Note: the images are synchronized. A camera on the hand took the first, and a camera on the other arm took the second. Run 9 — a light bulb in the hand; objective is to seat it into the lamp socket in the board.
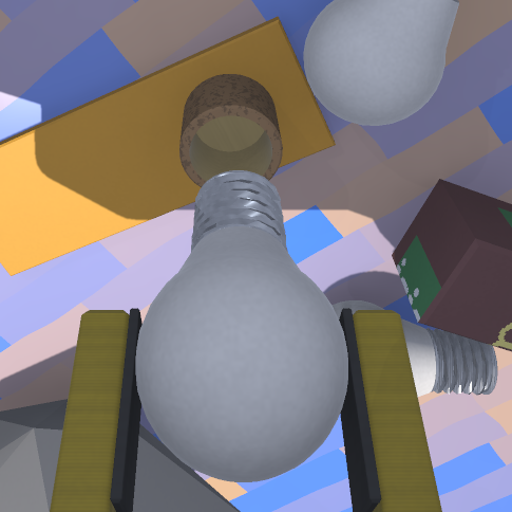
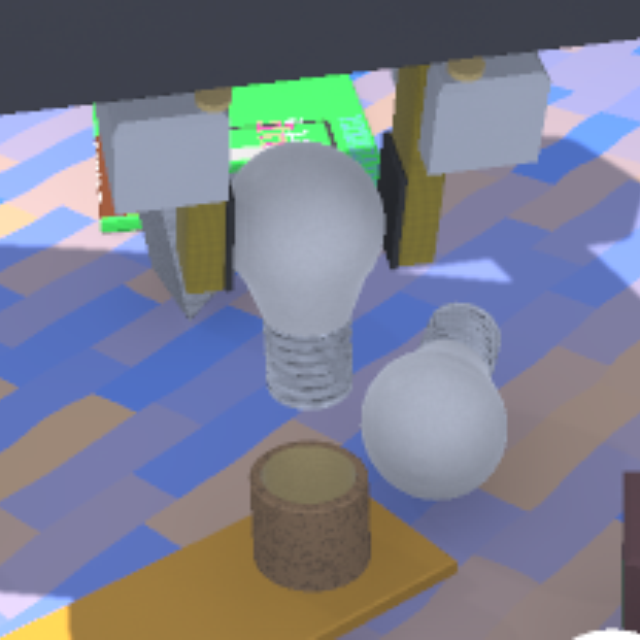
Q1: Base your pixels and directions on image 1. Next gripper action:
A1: Swing the light bulb's back end 3 degrees closer to the camera, pivoting on its leading end. Shift the light bulb 0.8 mm left. Then slide it straight in.
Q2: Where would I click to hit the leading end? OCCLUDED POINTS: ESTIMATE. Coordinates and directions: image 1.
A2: (237, 204)
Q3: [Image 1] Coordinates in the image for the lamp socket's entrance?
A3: (231, 153)
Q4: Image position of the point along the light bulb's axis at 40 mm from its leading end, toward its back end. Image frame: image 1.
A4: (243, 444)
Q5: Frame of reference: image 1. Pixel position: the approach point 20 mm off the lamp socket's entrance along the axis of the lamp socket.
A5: (233, 217)
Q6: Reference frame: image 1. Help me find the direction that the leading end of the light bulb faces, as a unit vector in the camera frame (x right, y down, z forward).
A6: [0.01, -0.47, 0.88]
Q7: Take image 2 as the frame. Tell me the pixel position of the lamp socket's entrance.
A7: (308, 474)
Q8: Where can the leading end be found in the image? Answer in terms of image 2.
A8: (309, 385)
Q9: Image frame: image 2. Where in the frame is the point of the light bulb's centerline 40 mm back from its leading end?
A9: (300, 162)
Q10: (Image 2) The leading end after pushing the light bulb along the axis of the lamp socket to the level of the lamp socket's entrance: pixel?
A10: (313, 473)
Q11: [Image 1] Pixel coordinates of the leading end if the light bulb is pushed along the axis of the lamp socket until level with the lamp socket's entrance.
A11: (235, 153)
